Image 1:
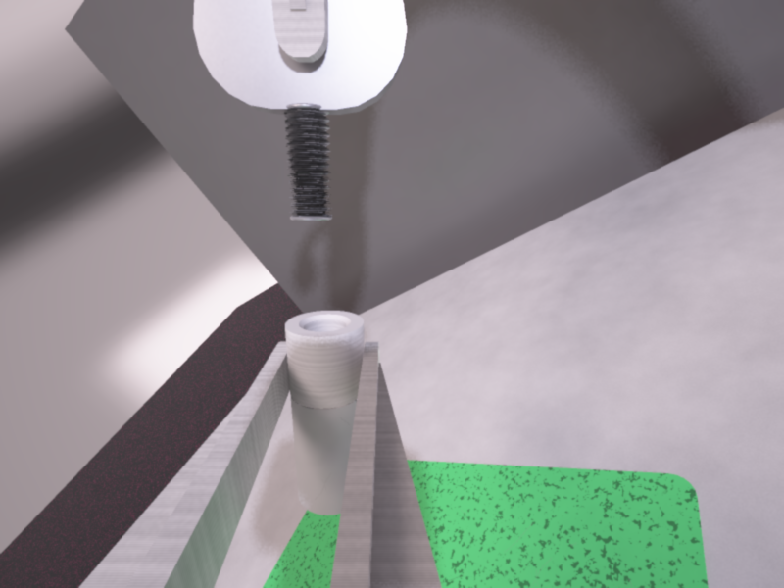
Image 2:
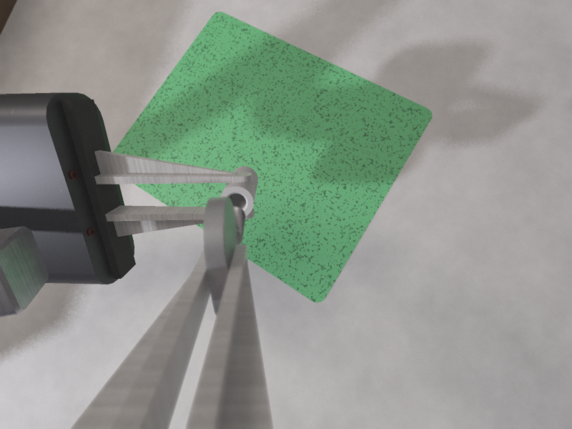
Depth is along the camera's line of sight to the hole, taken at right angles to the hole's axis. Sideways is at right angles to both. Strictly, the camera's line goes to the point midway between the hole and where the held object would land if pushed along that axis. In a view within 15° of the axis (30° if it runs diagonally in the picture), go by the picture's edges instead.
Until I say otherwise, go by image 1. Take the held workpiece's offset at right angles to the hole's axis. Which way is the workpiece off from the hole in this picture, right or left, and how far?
Left, 1.9 mm
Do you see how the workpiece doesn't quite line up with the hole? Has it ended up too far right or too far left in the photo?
It's ended up too far left.
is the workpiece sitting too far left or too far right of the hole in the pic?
too far left
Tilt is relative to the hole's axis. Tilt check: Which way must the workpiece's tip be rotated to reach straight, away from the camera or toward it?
The tip must be rotated 2° away from the camera.
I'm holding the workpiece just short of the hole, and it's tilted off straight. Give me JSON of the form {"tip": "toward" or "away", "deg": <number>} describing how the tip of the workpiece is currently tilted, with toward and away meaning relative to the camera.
{"tip": "toward", "deg": 2}
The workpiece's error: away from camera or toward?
Away from the camera.
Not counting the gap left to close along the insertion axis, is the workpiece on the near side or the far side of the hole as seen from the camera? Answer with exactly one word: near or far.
far
